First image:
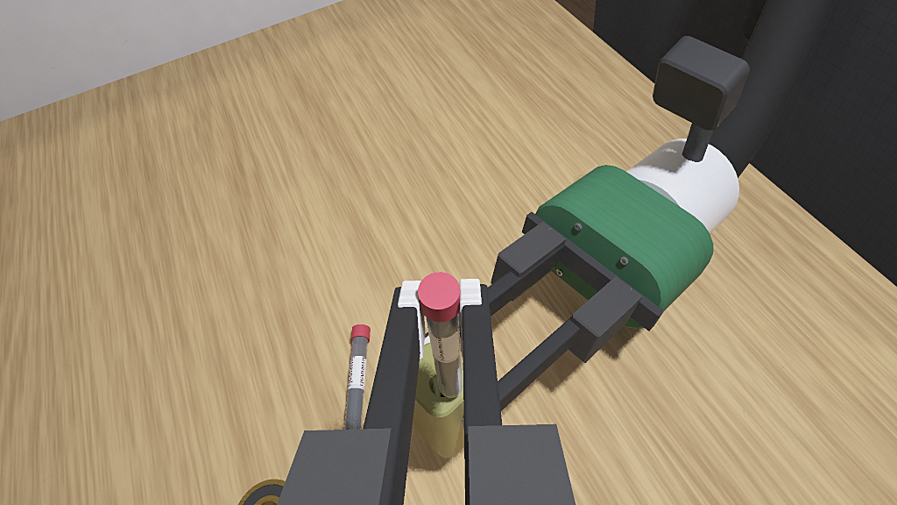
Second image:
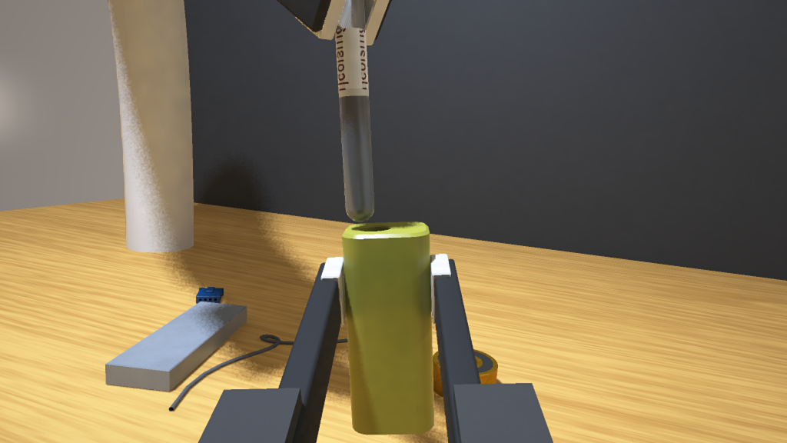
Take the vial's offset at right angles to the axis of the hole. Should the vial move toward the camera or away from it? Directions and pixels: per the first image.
away
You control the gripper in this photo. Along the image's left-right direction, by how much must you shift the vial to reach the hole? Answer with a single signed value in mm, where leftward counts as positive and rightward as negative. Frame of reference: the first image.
+3.3 mm
